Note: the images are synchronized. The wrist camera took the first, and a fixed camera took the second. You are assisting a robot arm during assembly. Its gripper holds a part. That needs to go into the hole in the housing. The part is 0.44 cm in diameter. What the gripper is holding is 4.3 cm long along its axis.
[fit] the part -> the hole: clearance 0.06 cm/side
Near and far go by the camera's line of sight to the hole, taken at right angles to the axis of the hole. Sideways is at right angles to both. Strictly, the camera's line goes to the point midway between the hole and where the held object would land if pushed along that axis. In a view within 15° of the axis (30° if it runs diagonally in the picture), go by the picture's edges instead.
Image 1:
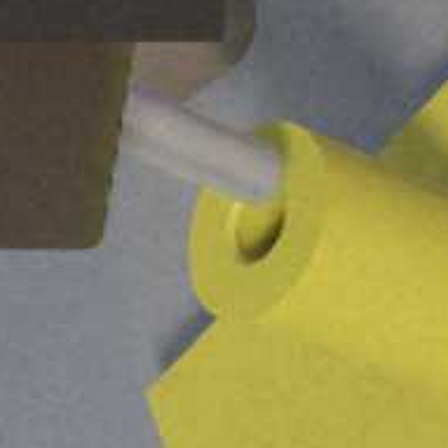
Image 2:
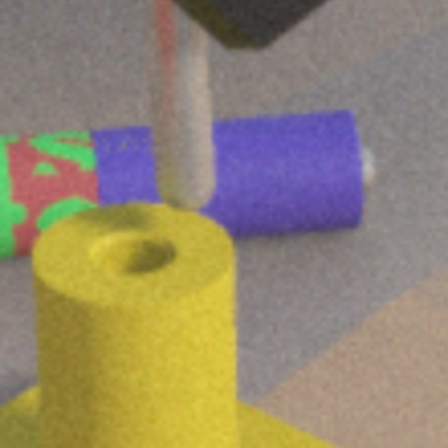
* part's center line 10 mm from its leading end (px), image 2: (178, 86)
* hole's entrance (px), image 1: (255, 221)
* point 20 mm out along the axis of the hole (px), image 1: (39, 139)
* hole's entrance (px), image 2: (132, 252)
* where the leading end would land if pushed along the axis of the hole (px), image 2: (188, 235)
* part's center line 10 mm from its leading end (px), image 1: (169, 134)
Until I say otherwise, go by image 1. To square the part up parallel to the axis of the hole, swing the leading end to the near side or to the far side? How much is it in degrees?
far side, 3 degrees
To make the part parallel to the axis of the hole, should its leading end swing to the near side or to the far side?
far side
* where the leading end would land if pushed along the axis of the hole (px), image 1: (300, 193)
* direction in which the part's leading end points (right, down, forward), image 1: [0.77, 0.18, 0.61]
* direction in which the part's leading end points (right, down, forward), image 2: [0.06, 0.90, 0.42]
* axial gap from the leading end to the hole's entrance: 2 mm
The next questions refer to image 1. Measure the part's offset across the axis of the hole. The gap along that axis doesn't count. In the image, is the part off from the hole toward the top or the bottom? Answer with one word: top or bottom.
top
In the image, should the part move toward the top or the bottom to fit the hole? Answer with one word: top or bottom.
bottom
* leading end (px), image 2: (187, 208)
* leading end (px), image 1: (277, 184)
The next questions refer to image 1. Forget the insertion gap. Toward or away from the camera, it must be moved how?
Away from the camera
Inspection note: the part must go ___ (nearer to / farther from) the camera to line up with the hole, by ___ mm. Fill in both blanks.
Farther from, 4 mm
